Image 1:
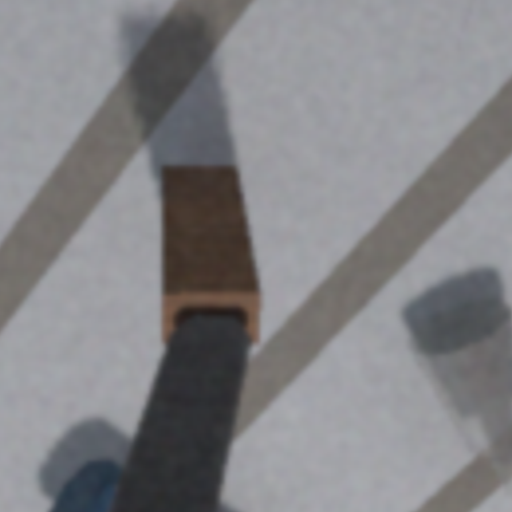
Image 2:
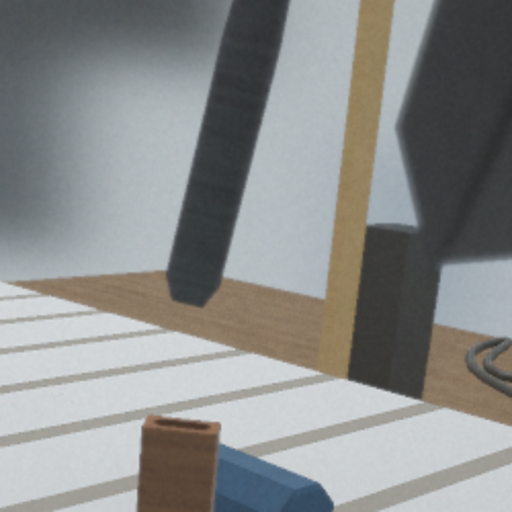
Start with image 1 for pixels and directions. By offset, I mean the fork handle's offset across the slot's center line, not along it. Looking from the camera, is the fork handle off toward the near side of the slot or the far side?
Near side

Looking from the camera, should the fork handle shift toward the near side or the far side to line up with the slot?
Far side

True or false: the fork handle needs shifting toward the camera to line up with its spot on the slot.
False

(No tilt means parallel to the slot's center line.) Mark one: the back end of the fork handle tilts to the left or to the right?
left

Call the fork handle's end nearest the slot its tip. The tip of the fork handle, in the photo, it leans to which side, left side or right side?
right

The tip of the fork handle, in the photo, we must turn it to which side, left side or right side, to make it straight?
left
